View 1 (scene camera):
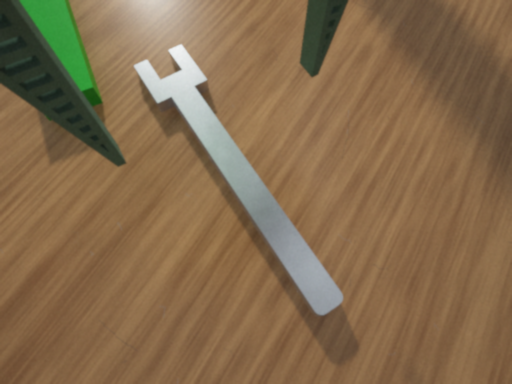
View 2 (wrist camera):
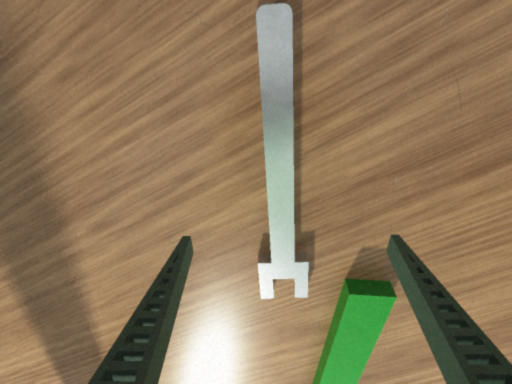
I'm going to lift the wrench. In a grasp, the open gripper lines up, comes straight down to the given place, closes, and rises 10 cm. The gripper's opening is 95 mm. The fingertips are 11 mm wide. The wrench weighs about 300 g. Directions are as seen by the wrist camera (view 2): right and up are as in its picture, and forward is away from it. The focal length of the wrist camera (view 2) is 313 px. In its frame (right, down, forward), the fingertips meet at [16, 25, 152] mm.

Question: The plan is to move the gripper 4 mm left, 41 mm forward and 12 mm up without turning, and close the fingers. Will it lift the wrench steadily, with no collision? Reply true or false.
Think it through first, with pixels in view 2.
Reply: Open fingertips: [199, 214] and [353, 213]
Their height above the table: 19 mm
Way in: clear.
Between the pads: nothing. They close 9 mm short of it.
Answer: false
